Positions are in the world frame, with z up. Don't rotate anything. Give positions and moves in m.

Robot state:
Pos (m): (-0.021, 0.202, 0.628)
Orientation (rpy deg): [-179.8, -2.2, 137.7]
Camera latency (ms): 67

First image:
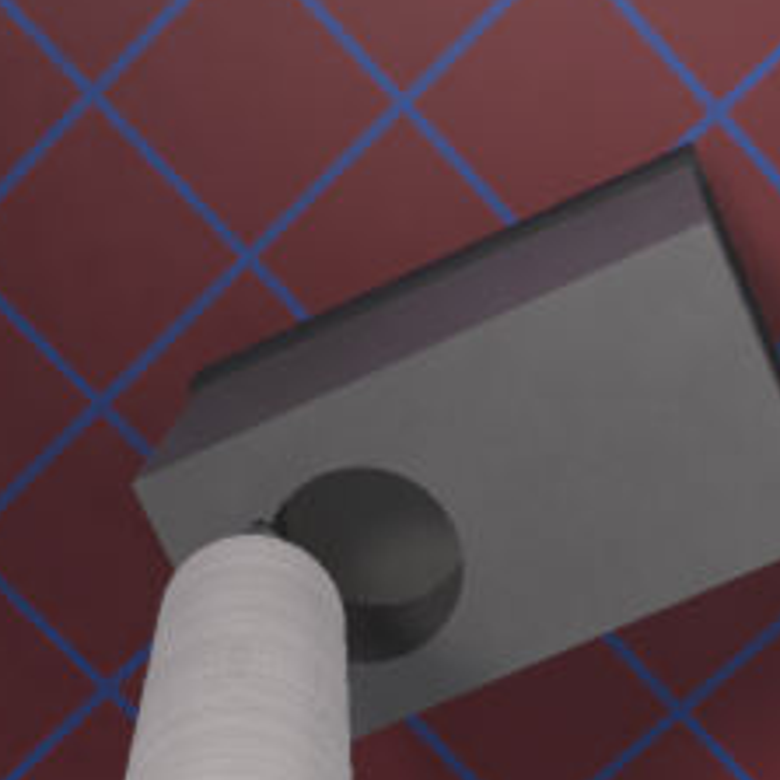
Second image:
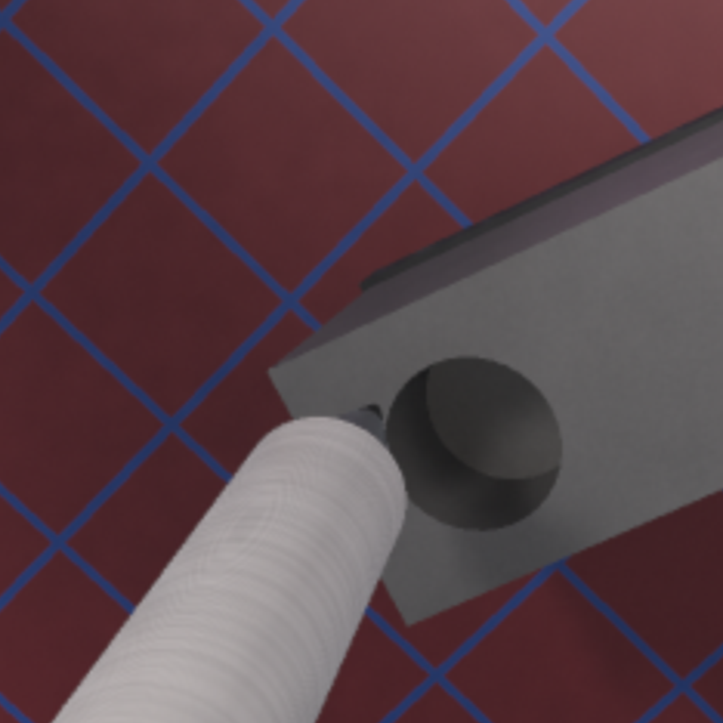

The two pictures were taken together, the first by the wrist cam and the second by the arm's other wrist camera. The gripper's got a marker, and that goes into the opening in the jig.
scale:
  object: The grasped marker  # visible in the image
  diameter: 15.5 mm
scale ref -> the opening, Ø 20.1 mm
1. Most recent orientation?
[-179.8, -2.2, 137.7]

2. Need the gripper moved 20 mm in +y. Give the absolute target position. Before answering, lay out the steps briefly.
Now at (-0.021, 0.202, 0.628)
Move by (0.000, 0.020, 0.000)
x: -0.021 + 0.000 = -0.021
y: 0.202 + 0.020 = 0.222
z: 0.628 + 0.000 = 0.628
Answer: (-0.021, 0.222, 0.628)
